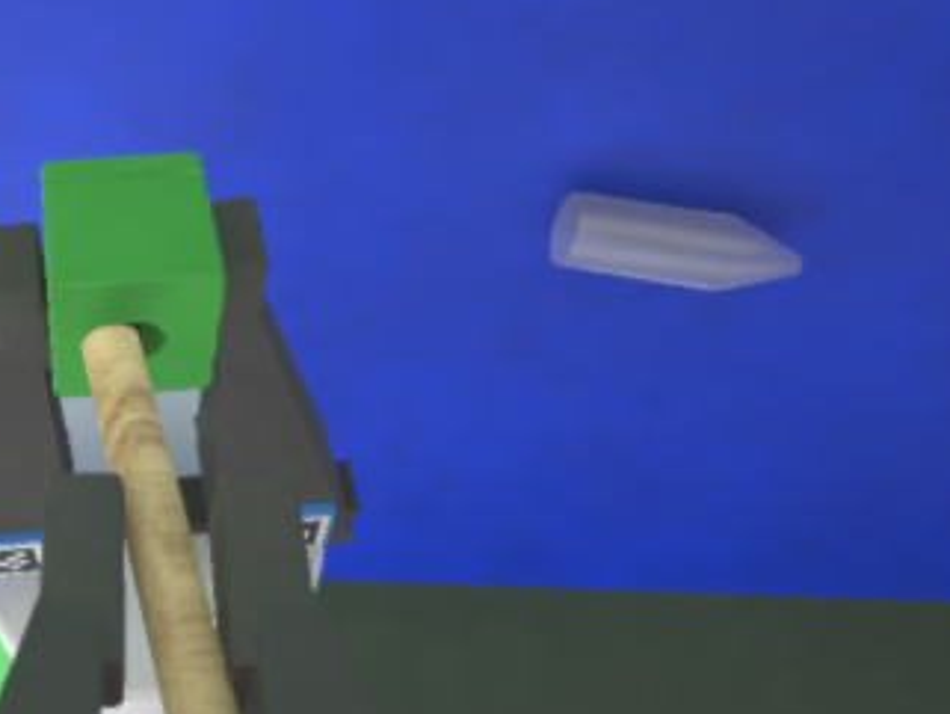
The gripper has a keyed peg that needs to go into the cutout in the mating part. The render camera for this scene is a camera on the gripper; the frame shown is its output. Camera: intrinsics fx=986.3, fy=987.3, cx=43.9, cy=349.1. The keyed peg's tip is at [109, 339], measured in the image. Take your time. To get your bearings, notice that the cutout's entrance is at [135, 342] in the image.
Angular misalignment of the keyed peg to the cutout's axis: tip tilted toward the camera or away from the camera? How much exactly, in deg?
Toward, 4°
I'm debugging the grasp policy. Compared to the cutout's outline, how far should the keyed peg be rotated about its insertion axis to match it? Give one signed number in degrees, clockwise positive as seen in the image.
-25°
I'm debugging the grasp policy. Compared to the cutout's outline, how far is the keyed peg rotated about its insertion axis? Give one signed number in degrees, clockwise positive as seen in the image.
25°
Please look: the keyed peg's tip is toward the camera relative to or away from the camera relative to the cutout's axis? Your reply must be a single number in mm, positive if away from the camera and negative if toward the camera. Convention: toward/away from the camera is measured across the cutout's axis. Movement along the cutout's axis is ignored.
-4.4
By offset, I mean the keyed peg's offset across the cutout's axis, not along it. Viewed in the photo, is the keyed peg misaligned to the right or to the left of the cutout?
Left
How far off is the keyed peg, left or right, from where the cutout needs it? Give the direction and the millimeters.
3.2 mm left
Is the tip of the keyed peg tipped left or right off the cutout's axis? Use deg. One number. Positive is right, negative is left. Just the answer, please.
-6
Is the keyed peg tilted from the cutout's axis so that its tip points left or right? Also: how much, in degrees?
Left, 6°
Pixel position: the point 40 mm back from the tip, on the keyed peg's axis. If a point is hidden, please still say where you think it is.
[184, 647]
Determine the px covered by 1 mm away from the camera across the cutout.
4.6
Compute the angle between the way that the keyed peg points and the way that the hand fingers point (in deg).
13°
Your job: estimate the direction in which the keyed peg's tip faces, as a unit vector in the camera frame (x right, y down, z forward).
[-0.16, -0.81, 0.56]
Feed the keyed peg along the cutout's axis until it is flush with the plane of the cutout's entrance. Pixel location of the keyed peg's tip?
[107, 324]
